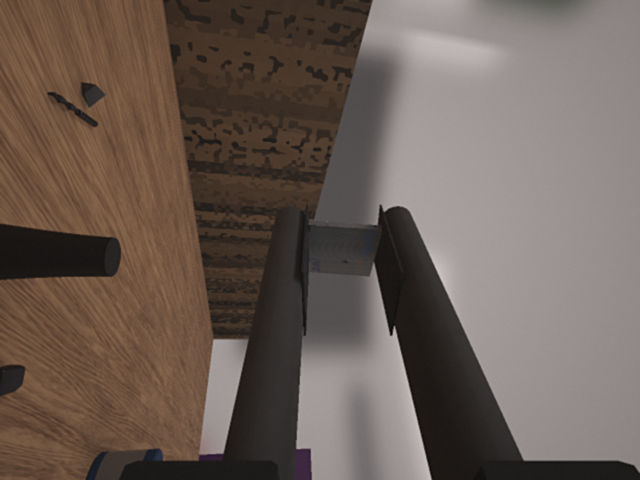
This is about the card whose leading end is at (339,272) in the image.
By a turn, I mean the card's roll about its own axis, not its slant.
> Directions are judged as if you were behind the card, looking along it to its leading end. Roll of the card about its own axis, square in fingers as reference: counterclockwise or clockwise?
Clockwise
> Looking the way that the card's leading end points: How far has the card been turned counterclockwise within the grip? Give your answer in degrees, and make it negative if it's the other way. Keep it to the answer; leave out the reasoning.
-4.6
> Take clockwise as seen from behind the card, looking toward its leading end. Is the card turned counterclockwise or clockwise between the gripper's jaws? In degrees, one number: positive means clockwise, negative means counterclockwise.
4.6
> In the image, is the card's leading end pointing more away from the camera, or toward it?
Away
